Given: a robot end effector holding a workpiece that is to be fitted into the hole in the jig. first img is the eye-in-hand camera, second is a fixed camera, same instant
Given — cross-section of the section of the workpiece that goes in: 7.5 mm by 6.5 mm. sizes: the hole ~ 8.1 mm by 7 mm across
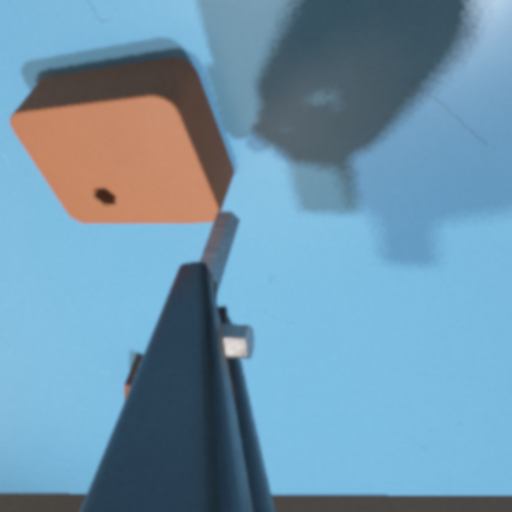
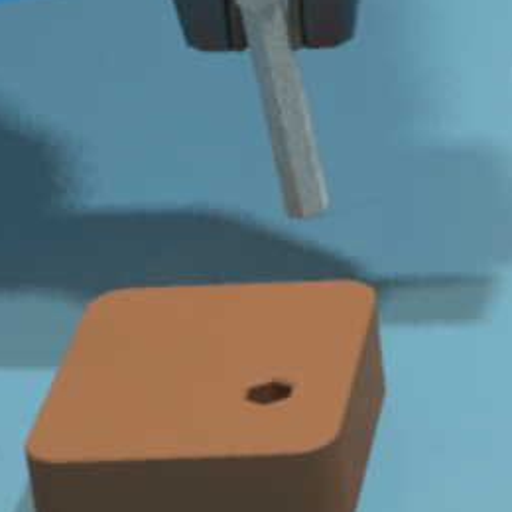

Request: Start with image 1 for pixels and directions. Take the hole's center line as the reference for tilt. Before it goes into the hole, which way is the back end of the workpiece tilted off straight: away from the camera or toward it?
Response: The back end is tilted 7° toward the camera.

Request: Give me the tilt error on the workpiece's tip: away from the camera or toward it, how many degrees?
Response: Away from the camera, 7°

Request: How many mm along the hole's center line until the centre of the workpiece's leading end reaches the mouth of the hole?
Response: 9.5 mm

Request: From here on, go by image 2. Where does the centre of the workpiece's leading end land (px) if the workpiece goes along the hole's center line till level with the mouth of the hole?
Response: (314, 261)

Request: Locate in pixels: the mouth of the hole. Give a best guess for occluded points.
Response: (268, 390)

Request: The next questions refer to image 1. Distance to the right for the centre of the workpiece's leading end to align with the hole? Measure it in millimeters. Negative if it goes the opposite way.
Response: -35.8

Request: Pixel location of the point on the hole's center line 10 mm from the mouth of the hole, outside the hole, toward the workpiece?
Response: (91, 219)

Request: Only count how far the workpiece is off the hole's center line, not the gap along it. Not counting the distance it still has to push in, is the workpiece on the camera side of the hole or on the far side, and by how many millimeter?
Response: On the camera side, 26.5 mm.

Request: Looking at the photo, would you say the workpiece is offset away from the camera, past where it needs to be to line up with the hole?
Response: No

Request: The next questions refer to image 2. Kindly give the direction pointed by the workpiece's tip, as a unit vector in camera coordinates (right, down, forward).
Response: [0.15, 0.93, 0.33]

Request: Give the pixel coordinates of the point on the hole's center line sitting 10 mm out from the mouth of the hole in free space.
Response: (261, 334)

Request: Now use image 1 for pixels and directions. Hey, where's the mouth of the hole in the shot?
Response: (104, 197)

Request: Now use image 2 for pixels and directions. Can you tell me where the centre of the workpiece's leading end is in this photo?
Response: (308, 211)

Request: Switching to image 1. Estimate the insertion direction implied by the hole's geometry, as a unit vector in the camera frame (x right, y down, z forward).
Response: [0.31, -0.70, 0.64]

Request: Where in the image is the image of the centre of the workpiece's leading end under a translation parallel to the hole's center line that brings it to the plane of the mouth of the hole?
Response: (235, 194)

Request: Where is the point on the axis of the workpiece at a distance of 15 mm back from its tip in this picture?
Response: (214, 257)

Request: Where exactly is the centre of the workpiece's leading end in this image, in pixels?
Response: (227, 219)

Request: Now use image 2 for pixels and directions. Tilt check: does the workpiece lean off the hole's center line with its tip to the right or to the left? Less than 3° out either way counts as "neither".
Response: Right

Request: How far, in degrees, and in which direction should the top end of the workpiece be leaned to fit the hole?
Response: 5° to the right
